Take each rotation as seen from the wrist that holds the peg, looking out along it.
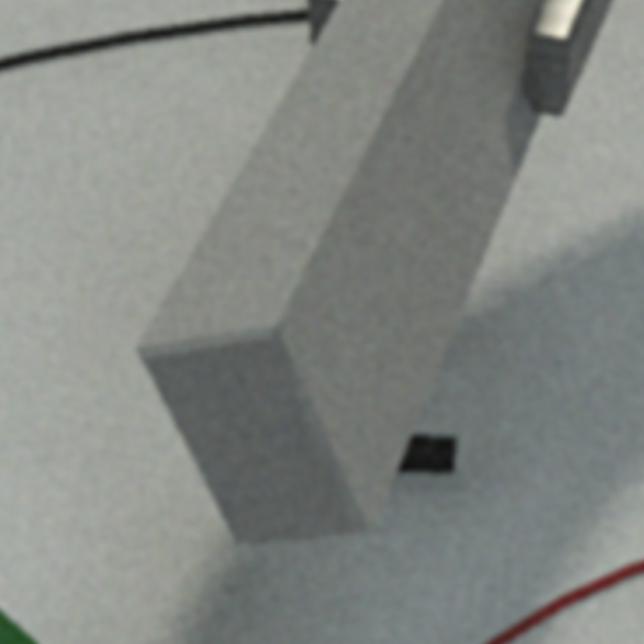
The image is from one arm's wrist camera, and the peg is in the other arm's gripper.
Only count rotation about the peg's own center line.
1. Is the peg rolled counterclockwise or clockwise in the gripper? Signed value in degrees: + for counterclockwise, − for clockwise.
-25
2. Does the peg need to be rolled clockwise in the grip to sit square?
No
